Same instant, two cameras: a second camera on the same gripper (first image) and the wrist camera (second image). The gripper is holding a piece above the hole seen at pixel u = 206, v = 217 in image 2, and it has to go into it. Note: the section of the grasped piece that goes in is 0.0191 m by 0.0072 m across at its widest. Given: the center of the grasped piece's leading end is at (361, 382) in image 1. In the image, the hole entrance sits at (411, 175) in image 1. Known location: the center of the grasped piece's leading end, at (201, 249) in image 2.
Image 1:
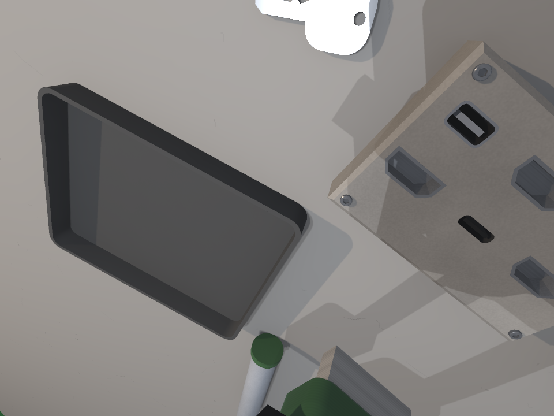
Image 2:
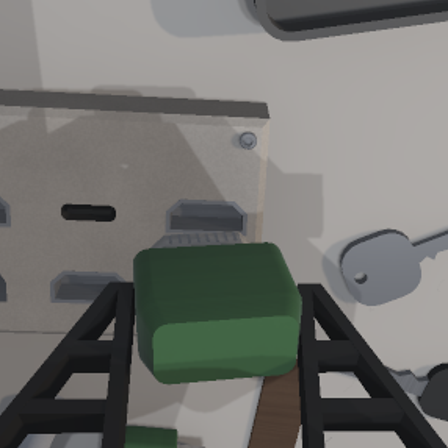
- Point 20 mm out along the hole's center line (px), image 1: (418, 202)
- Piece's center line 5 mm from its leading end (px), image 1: (358, 405)
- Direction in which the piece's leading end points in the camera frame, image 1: [0.37, -0.38, 0.85]
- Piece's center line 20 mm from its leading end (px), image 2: (215, 308)
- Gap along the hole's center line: 67 mm
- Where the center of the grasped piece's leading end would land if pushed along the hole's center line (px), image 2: (207, 139)
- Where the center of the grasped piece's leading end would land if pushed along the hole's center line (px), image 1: (367, 215)
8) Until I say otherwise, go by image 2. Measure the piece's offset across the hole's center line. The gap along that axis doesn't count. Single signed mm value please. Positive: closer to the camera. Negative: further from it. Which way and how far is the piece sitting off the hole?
22
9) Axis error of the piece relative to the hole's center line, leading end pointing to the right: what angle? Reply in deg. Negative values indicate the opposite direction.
-8
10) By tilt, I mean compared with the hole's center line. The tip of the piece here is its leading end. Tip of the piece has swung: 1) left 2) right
1
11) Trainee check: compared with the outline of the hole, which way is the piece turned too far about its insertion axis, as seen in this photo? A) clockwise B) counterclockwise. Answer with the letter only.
B
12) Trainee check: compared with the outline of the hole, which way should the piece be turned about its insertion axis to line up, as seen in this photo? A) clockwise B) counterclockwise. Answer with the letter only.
A
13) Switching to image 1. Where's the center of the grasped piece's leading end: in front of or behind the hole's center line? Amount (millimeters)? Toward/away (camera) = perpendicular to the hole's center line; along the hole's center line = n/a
15 mm behind
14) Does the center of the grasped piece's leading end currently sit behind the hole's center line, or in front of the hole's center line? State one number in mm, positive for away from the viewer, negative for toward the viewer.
15
